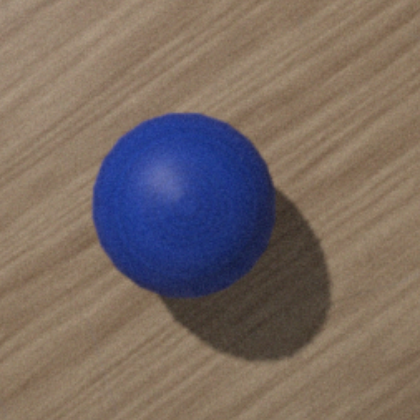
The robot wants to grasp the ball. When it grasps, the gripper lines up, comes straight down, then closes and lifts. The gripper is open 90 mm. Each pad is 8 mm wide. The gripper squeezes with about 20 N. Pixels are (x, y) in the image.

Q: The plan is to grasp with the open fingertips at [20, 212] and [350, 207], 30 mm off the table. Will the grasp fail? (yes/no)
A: no
